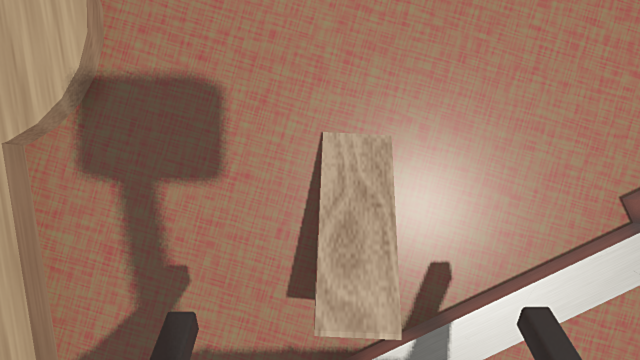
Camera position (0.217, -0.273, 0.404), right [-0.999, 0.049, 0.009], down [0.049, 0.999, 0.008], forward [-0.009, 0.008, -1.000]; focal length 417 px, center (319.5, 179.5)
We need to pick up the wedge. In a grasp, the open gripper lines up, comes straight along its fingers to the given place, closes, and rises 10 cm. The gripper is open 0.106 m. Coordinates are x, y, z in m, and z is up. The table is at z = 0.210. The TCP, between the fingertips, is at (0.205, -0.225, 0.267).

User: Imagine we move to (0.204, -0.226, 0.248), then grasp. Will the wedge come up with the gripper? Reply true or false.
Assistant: true

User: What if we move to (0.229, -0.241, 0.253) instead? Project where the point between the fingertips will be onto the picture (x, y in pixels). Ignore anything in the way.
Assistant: (286, 265)

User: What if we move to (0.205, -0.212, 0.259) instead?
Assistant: (357, 349)

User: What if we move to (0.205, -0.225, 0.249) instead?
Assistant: (353, 303)

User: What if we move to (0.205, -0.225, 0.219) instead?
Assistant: (347, 281)

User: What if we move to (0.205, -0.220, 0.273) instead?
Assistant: (361, 342)
